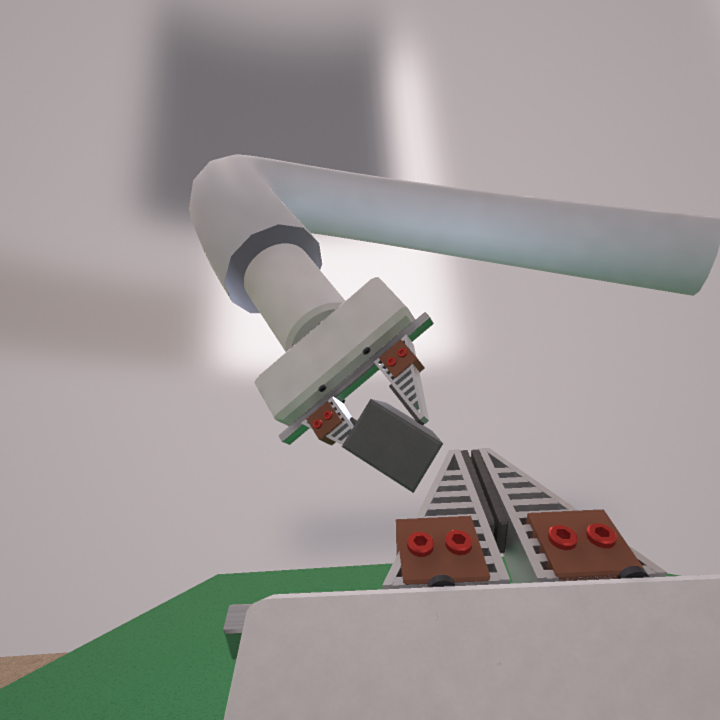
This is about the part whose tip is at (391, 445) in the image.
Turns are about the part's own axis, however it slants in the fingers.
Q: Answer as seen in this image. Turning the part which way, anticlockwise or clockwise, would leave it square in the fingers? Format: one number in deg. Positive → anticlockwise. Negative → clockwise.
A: -19
